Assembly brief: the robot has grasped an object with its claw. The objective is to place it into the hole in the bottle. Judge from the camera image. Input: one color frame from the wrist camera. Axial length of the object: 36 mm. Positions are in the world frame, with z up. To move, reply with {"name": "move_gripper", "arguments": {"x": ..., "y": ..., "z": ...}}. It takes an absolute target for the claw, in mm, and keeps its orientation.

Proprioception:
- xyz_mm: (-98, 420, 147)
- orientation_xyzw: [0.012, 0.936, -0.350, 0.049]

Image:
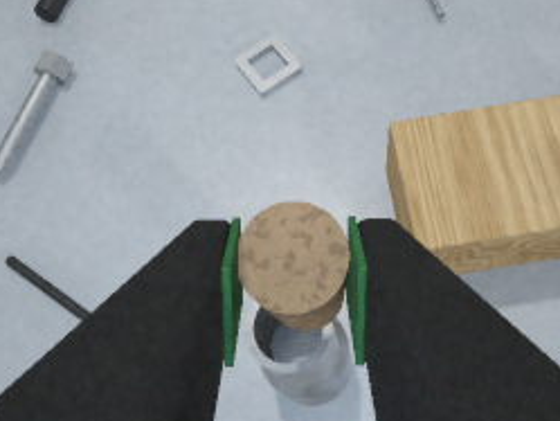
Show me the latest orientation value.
[0.012, 0.936, -0.350, 0.049]

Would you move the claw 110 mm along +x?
{"name": "move_gripper", "arguments": {"x": 12, "y": 420, "z": 147}}
